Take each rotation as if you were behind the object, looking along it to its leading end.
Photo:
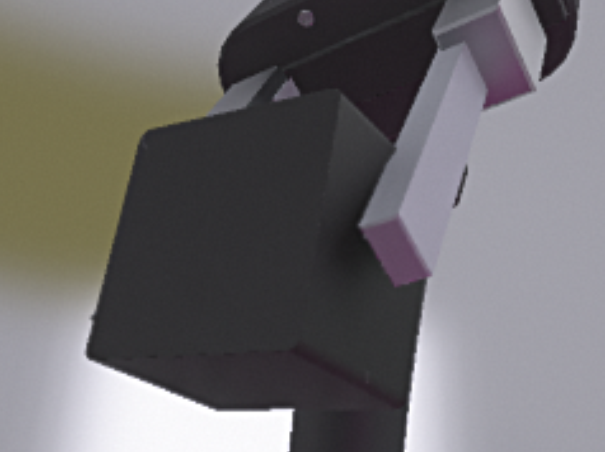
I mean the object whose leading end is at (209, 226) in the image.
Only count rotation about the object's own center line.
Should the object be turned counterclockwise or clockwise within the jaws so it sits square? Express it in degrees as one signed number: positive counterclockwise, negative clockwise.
-11.7
